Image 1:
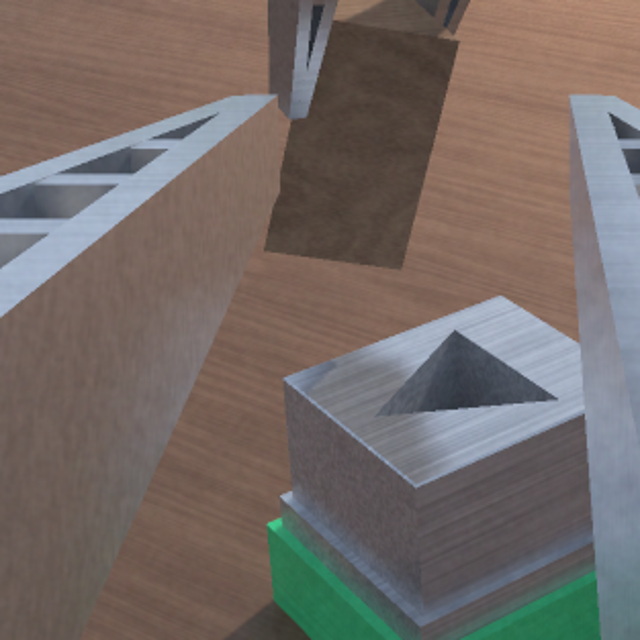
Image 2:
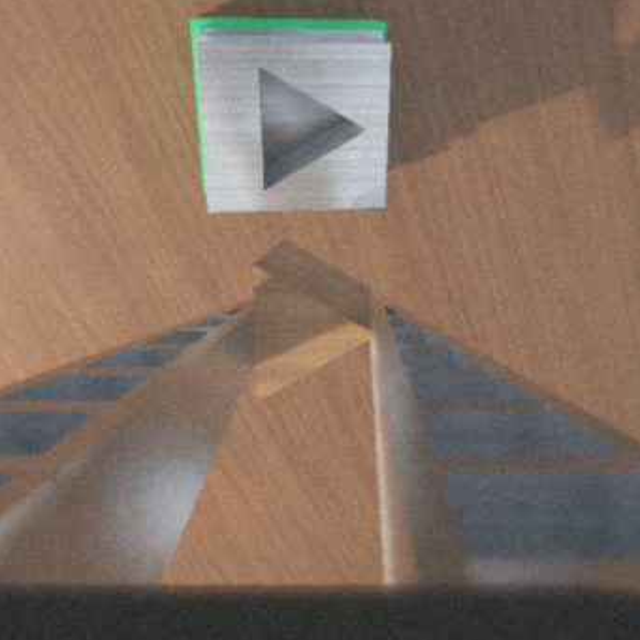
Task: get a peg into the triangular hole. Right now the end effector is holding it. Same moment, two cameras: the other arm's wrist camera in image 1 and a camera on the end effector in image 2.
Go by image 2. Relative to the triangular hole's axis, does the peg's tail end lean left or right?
Left

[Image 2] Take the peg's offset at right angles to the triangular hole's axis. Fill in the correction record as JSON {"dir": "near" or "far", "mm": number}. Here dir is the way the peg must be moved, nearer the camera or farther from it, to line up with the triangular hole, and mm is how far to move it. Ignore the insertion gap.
{"dir": "near", "mm": 42}

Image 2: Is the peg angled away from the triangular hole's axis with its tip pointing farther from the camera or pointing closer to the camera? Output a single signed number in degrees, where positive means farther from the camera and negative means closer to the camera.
16

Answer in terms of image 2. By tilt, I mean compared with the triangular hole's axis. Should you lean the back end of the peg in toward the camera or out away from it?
away
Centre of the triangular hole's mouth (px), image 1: (462, 380)
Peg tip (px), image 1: (333, 237)
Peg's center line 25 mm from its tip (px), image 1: (356, 137)
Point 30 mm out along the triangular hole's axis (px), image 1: (455, 241)
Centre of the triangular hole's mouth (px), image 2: (297, 130)
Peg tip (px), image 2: (313, 287)
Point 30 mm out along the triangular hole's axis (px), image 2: (303, 154)
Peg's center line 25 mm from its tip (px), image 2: (306, 305)
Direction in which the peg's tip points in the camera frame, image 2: [0.00, -0.14, 0.99]
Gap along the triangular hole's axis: 16 mm
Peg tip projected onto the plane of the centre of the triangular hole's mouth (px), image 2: (309, 266)
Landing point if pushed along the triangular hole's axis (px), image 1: (338, 305)

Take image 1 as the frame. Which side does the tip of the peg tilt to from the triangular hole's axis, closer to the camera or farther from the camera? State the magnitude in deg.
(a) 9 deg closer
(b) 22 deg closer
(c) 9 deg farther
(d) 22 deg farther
c

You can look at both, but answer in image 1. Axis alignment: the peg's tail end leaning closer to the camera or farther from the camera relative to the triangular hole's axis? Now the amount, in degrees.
9 deg closer
